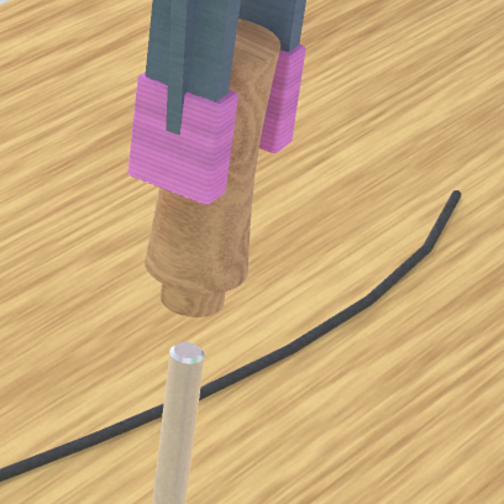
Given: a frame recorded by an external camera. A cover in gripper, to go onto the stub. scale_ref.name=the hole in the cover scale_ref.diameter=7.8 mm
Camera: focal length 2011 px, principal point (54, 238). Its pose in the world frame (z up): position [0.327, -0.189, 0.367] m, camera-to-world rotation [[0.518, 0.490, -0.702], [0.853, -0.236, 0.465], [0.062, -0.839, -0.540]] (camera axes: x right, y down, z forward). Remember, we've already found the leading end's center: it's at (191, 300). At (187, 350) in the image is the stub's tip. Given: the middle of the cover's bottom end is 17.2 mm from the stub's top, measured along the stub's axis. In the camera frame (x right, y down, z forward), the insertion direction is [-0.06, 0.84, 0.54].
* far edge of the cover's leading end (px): (193, 283)
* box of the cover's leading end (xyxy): [160, 283, 223, 318]
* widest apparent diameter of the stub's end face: 28 px
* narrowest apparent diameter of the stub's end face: 16 px
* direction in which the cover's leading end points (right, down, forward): [-0.07, 0.86, 0.51]
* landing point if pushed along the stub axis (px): (183, 369)
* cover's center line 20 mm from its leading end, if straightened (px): (201, 216)

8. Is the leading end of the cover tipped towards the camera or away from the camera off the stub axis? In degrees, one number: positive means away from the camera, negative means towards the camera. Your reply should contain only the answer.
-1.9

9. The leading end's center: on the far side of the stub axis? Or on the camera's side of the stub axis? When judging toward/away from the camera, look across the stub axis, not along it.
camera's side

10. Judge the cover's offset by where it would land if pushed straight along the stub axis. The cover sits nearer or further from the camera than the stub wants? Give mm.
Nearer, 7 mm.

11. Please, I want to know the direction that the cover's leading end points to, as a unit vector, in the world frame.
[0.02, -0.03, -1.00]

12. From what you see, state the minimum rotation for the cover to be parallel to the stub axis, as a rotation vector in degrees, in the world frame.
[1, 1, 0]

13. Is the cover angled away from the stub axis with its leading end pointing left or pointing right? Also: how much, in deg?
left, 0.4°

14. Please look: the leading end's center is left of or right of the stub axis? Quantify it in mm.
0 mm

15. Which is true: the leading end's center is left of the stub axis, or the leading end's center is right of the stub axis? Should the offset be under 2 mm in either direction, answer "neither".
neither

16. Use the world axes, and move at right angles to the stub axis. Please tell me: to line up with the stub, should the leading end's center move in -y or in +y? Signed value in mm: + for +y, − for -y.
+5
